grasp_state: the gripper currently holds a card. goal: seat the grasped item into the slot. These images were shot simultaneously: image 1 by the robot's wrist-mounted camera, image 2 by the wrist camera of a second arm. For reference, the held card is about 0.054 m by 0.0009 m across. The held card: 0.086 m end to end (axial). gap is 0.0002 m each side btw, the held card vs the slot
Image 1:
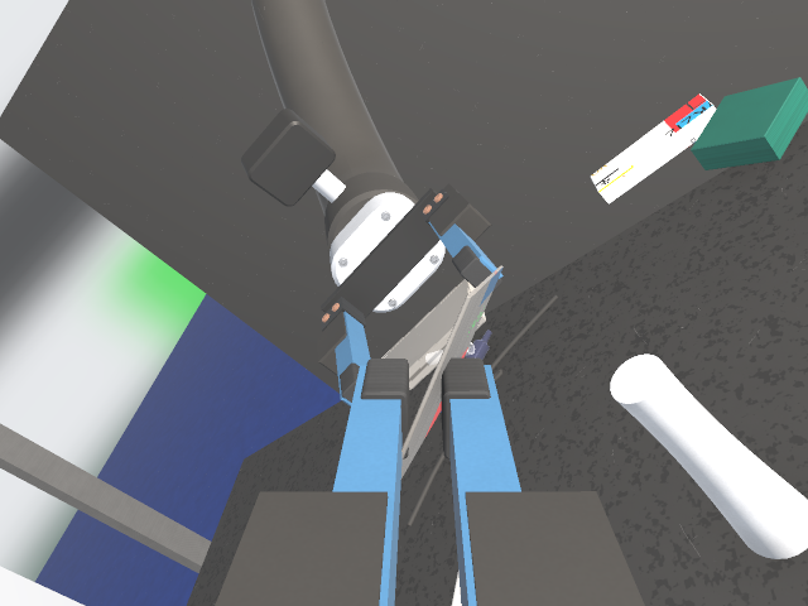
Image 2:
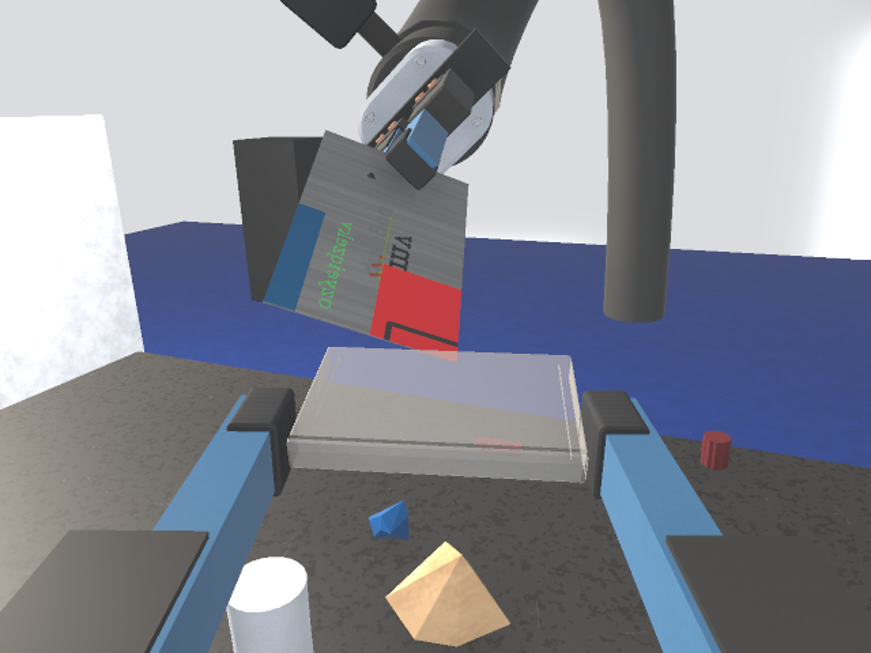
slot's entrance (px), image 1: [421, 369]
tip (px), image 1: [470, 340]
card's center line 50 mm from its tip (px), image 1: [445, 375]
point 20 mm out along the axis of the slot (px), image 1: [421, 395]
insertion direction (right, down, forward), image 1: [0.03, -0.34, 0.94]
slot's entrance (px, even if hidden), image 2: [447, 361]
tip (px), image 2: [362, 333]
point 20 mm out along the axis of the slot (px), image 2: [453, 322]
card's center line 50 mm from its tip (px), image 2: [386, 219]
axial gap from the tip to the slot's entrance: 12 mm
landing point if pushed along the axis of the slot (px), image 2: [353, 357]
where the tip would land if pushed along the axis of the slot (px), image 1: [467, 326]
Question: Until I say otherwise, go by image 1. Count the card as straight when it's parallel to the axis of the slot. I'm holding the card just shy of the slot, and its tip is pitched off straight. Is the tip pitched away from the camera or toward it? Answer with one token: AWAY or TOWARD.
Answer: AWAY
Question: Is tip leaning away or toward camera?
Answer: away
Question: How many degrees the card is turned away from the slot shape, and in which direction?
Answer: 23° counterclockwise
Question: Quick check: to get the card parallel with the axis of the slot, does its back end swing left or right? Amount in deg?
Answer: right, 10 degrees
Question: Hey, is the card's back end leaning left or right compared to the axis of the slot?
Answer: left
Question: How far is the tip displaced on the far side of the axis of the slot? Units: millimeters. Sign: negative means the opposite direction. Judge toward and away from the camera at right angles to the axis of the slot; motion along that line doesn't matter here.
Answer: -15
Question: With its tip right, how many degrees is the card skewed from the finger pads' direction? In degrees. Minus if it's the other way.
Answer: 11
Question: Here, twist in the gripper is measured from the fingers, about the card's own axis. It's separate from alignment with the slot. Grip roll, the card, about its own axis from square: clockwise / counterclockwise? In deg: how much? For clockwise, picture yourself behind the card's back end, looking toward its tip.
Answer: clockwise, 23 degrees
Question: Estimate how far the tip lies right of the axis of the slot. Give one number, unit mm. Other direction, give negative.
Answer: 18
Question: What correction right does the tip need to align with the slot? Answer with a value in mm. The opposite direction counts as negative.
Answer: -18
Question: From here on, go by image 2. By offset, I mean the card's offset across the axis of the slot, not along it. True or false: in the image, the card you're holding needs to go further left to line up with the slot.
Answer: False
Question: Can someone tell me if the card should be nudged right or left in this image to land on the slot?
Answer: It should be nudged right.
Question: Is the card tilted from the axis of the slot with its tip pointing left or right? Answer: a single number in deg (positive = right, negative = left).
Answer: 4
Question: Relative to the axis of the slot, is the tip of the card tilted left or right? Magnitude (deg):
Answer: right, 4 degrees
